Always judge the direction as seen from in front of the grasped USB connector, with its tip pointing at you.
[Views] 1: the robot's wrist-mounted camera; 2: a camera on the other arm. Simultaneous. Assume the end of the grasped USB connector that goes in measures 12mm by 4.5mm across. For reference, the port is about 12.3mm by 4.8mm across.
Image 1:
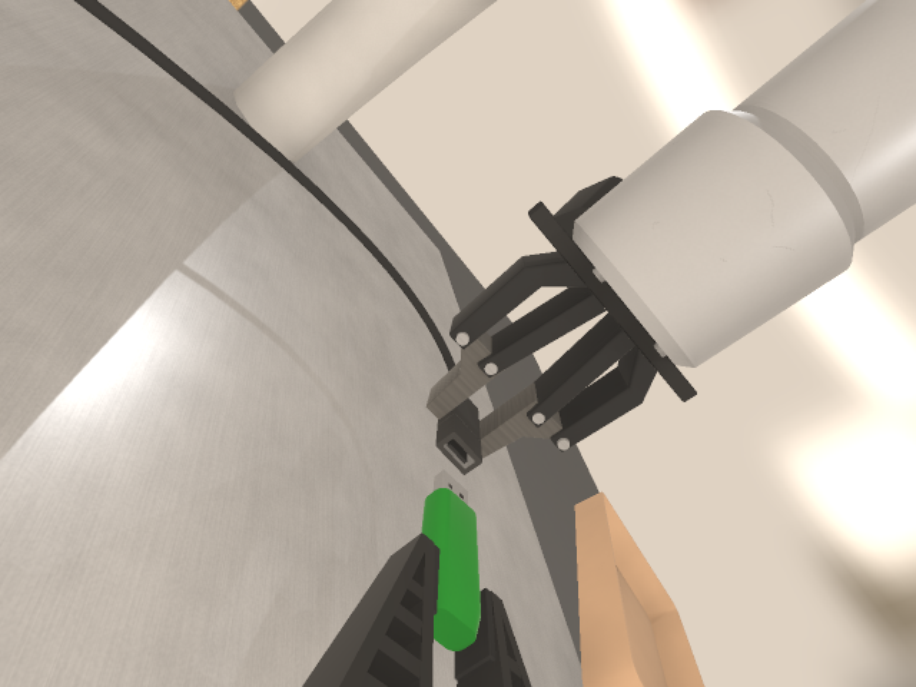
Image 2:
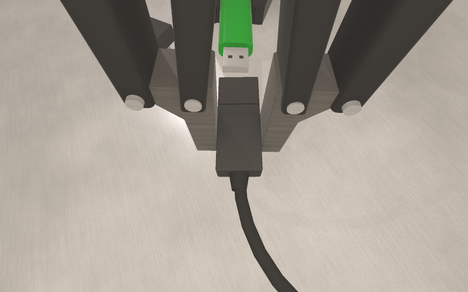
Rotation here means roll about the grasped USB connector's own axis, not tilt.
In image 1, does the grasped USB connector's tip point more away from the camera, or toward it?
Away
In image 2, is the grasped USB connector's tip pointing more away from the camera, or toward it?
Toward
